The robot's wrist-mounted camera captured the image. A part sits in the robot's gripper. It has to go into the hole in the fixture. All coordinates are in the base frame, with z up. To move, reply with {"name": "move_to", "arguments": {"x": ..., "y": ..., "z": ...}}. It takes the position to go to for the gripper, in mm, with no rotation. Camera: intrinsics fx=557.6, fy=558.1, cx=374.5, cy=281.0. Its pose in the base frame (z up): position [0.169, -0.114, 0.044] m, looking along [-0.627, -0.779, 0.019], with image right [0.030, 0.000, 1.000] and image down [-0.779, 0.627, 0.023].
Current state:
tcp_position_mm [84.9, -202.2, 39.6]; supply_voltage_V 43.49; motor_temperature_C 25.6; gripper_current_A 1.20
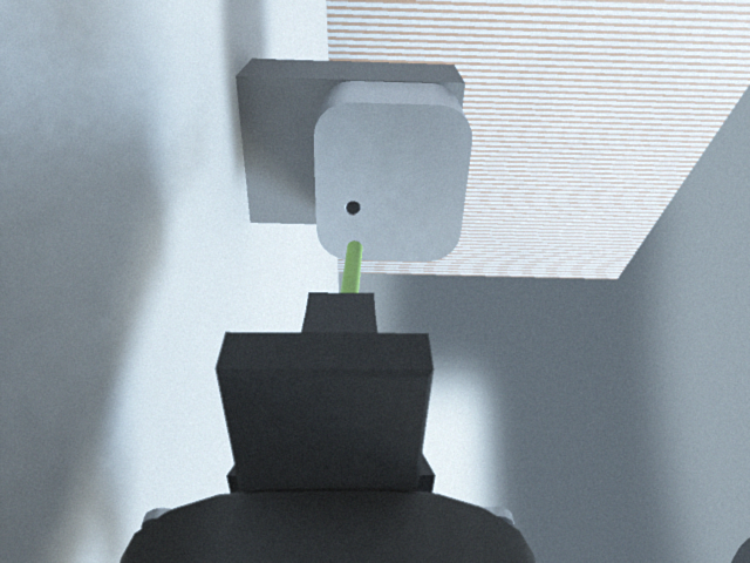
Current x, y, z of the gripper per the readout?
[84.9, -202.2, 39.6]
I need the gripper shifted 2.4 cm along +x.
{"name": "move_to", "arguments": {"x": 108.9, "y": -202.2, "z": 39.6}}
